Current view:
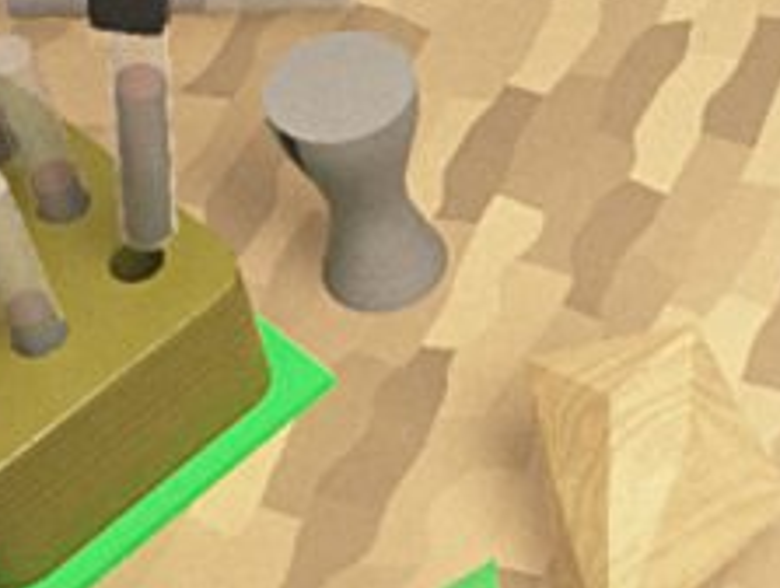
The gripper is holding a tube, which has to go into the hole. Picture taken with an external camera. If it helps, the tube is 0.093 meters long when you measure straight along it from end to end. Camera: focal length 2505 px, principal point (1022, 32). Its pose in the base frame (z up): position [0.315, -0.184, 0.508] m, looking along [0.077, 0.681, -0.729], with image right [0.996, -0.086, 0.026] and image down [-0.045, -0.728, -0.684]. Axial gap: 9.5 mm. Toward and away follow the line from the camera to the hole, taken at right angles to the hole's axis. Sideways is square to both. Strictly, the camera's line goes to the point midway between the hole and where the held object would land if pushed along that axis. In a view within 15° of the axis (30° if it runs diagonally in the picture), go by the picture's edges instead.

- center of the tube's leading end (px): (148, 232)
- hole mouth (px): (136, 261)
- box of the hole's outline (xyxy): [108, 240, 165, 283]
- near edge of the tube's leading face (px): (154, 250)
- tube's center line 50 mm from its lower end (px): (140, 87)
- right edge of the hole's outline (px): (164, 251)
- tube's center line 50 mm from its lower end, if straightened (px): (94, 84)
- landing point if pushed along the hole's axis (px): (158, 258)

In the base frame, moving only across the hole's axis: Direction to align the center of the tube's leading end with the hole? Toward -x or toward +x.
-x

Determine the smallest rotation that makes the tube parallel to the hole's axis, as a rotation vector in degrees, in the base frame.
[-1, -11, 0]

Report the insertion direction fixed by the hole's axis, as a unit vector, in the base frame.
[0.00, 0.00, -1.00]

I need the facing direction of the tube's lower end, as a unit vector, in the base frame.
[-0.19, 0.01, -0.98]
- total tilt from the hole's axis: 11°
